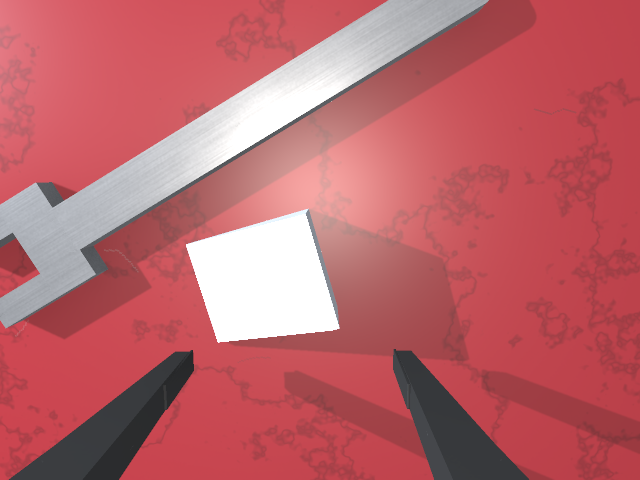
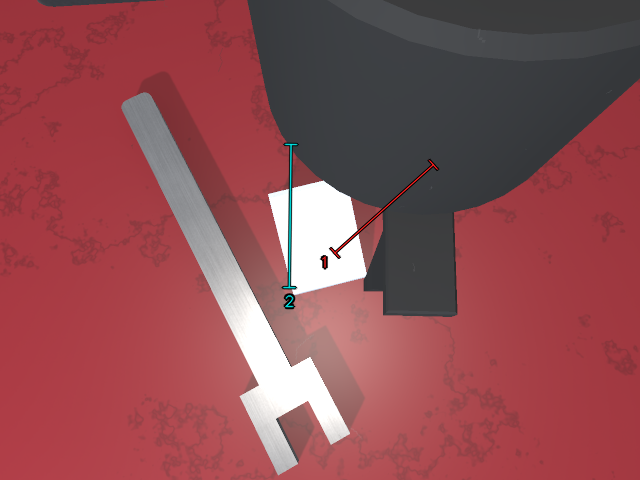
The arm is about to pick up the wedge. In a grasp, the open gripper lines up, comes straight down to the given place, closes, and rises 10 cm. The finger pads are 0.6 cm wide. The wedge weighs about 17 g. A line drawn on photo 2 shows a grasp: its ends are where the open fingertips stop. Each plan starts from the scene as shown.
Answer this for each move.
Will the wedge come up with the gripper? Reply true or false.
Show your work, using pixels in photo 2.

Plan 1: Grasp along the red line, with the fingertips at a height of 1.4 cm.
Open fingertips: [334, 252] and [433, 164]
Way in: clear.
The fingers overlap it by 0.1 cm from their tips.
They only catch its edge, so the first finger pushes it aside.
Answer: false

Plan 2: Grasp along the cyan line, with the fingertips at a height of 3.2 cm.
Open fingertips: [291, 144] and [289, 287]
Way in: clear.
Between the pads: nothing. They close 0.8 cm short of it.
Answer: false
